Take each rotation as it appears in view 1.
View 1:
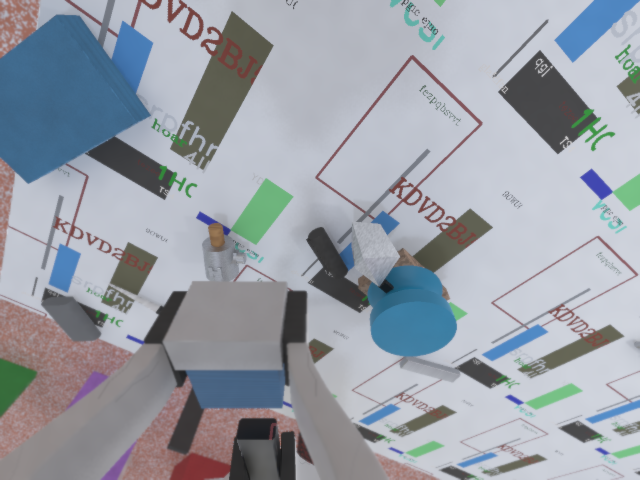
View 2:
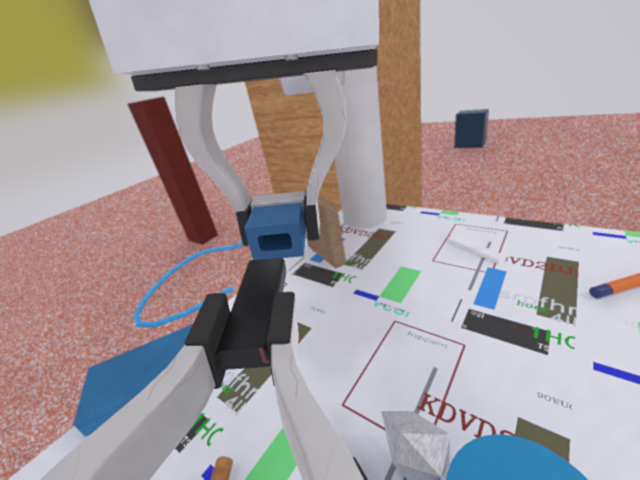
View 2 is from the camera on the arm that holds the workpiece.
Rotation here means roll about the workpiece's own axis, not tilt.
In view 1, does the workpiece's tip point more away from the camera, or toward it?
toward
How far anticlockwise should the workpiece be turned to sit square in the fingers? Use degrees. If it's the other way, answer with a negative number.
5
